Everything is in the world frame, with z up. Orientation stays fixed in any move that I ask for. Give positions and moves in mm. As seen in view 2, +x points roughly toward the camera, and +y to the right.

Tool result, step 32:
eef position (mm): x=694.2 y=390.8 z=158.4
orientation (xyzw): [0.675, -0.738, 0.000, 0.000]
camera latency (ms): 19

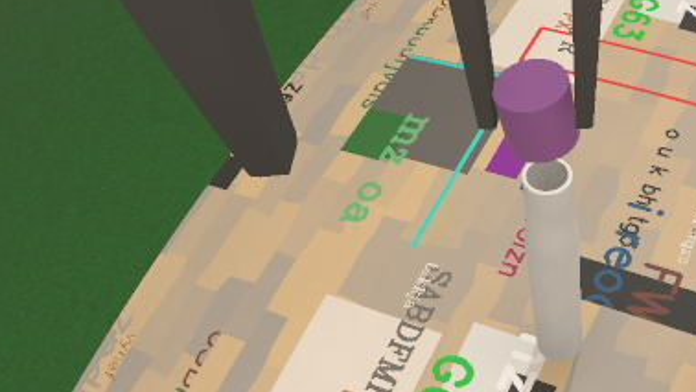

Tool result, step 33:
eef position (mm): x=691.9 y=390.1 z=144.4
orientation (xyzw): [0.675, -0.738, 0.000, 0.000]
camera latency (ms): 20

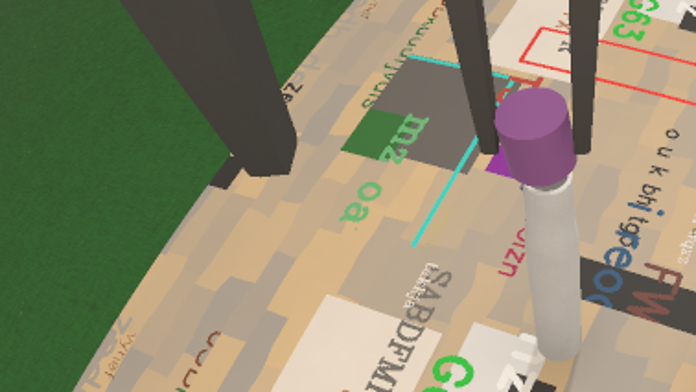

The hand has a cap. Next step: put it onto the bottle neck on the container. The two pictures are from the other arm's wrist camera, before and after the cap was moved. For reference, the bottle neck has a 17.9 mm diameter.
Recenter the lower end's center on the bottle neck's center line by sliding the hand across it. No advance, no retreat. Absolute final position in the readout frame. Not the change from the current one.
x=685.3 y=391.0 z=144.4

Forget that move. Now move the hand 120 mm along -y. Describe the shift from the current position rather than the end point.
x=0.0 y=-120.0 z=0.0
